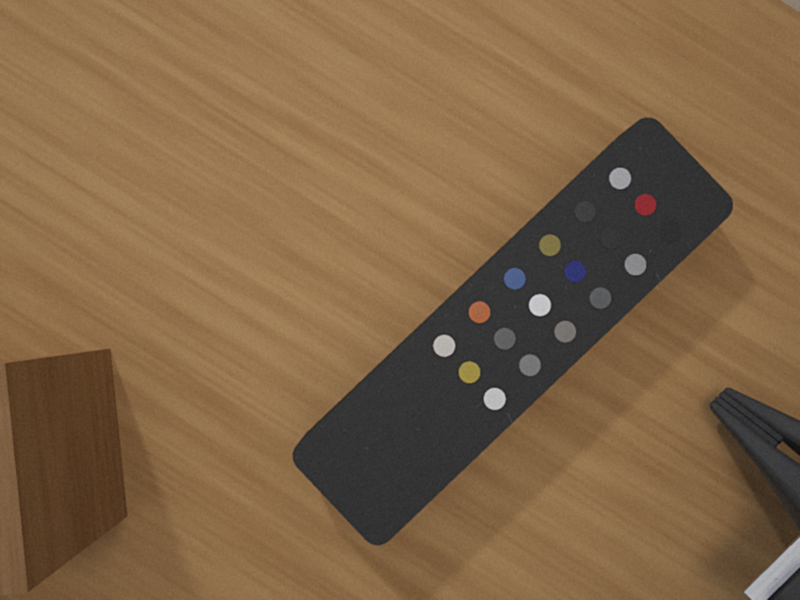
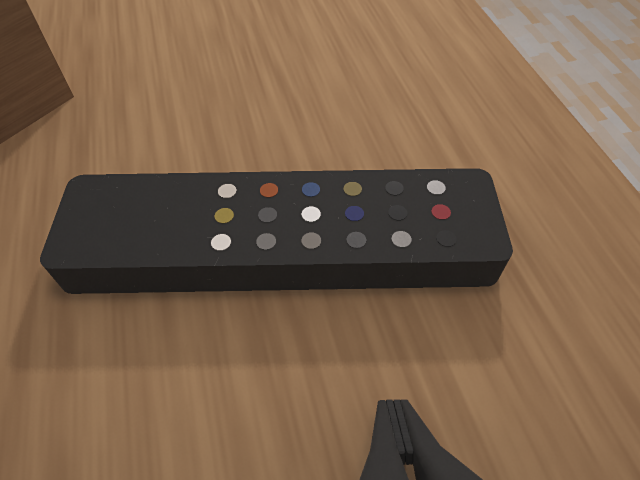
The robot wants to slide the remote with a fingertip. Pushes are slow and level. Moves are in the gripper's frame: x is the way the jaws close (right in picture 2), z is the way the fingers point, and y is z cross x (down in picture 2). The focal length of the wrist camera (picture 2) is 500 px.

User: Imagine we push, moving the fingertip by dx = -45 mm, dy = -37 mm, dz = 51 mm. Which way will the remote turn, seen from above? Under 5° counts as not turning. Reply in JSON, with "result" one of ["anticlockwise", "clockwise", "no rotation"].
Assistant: {"result": "clockwise"}

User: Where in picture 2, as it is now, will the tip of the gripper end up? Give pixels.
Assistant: [256, 242]

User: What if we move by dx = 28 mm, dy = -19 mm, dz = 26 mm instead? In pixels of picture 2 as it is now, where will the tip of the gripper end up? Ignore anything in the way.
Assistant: [461, 307]
